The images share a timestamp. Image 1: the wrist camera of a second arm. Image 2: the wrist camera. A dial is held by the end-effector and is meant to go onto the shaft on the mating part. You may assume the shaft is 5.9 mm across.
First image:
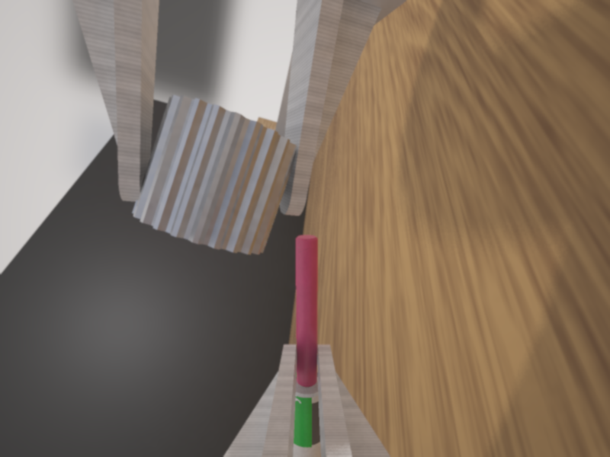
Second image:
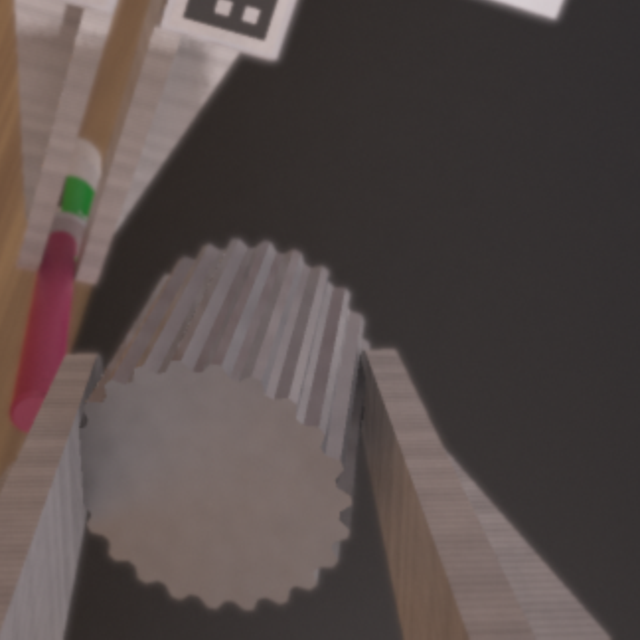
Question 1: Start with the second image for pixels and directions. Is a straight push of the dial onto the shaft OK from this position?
No. Swing the dial's rear end 21° right, pivoting on its leading end. Move the dial 25.9 mm left and 10.1 mm away from the camera. Then slide it straight on.
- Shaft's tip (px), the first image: (306, 236)
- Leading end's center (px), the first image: (202, 231)
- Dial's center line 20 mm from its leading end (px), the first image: (233, 138)
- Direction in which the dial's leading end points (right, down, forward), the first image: [-0.34, 0.94, 0.06]
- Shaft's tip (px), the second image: (34, 415)
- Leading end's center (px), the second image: (255, 343)
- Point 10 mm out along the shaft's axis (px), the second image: (24, 477)
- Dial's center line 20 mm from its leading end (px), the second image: (211, 470)
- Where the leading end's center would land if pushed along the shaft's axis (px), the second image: (249, 319)
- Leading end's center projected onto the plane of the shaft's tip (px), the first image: (203, 254)
